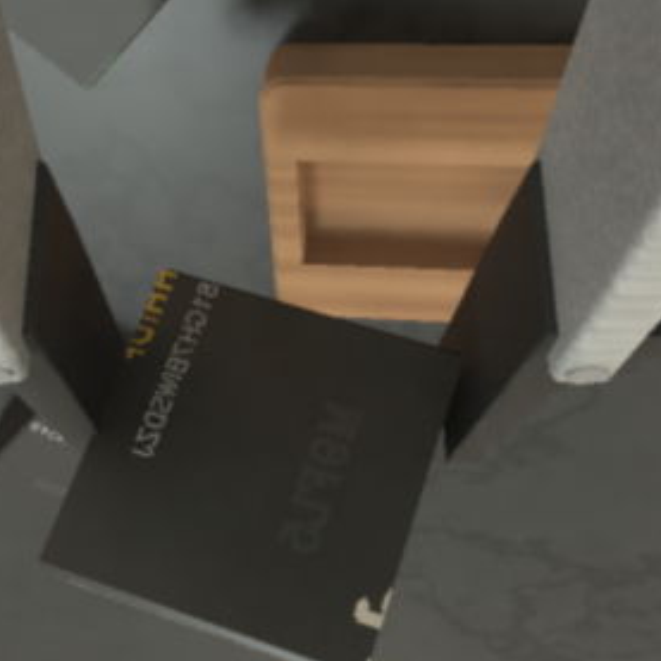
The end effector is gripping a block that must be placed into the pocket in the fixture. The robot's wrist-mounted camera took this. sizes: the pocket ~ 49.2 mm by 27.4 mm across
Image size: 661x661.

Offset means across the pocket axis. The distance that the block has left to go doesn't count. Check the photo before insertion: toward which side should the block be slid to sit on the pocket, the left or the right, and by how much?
The right, 17 mm
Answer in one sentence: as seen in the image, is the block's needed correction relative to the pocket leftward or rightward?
Its needed correction is rightward.
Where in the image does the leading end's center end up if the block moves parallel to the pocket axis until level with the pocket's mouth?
(336,169)
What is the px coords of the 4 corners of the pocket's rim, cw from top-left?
(296,160), (561,167), (537,274), (302,264)
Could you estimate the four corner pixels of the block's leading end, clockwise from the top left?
(170,269), (458,352), (443,403), (196,329)
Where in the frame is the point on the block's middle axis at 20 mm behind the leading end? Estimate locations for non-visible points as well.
(272,452)
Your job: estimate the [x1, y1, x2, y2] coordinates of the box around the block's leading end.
[170, 269, 458, 403]
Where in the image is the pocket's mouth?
(421,219)
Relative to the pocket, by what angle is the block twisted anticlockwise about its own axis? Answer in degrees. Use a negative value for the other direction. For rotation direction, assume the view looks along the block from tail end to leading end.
-3
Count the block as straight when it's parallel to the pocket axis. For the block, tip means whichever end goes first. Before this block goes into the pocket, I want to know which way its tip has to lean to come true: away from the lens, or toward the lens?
Away from the lens
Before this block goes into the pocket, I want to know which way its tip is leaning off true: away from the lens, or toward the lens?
Toward the lens
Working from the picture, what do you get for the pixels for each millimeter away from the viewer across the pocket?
3.9
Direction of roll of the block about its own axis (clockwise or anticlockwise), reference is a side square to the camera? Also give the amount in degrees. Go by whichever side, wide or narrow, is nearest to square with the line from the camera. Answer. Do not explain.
anticlockwise, 10°
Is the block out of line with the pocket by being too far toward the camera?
Yes
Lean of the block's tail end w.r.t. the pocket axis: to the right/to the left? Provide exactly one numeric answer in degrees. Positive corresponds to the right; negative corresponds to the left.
-13
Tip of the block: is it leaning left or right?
Right.
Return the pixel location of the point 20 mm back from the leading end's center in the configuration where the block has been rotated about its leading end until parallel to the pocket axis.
(300,439)
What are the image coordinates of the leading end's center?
(313,339)
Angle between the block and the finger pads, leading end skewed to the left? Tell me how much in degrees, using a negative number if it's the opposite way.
-20
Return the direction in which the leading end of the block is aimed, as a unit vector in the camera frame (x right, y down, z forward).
[0.33, -0.90, 0.27]
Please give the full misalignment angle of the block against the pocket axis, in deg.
23°
